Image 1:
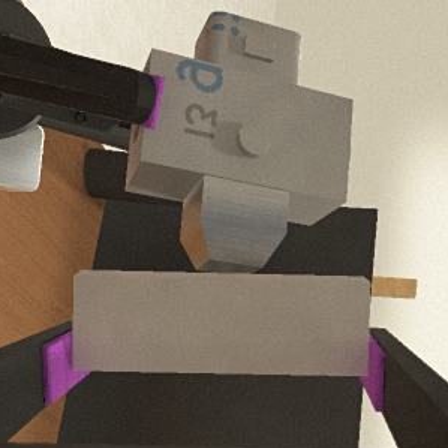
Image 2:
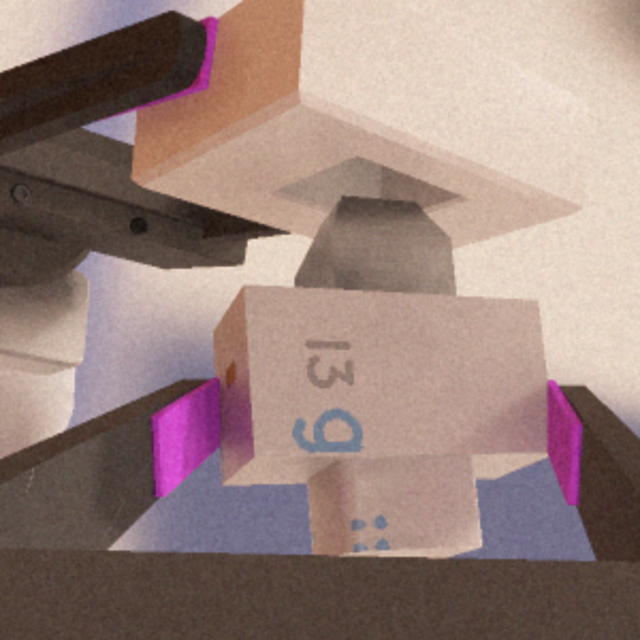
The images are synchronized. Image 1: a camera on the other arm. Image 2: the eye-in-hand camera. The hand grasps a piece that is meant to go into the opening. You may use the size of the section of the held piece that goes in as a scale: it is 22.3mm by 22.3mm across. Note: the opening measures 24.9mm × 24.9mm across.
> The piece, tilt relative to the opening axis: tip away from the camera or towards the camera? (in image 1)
Towards
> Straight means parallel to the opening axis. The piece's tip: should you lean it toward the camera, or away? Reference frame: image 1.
away
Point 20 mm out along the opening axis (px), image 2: (363, 302)
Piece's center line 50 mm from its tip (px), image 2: (390, 483)
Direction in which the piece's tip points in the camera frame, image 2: [-0.09, -0.98, 0.19]
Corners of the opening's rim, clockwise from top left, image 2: (274, 194), (358, 158), (465, 199), (378, 228)
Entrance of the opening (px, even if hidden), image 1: (229, 282)
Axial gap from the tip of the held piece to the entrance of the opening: 3 mm
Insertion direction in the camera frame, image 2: [0.05, -0.99, 0.12]
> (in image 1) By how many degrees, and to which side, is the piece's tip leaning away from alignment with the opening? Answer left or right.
4 degrees, left
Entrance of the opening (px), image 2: (369, 196)
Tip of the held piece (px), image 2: (366, 214)
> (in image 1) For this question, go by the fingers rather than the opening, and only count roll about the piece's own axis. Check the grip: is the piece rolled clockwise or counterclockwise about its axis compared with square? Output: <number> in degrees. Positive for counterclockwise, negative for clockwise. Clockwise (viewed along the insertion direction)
-24
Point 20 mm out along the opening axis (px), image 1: (230, 204)
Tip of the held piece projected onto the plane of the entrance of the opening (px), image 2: (367, 196)
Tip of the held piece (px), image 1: (228, 268)
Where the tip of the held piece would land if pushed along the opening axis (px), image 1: (228, 282)
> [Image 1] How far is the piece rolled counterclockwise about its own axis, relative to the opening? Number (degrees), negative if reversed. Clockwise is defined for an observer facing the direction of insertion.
+19
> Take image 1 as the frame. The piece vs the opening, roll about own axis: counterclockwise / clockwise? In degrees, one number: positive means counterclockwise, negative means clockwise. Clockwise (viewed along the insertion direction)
+19
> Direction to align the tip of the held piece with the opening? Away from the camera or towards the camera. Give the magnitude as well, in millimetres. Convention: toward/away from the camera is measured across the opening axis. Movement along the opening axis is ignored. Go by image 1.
0 mm
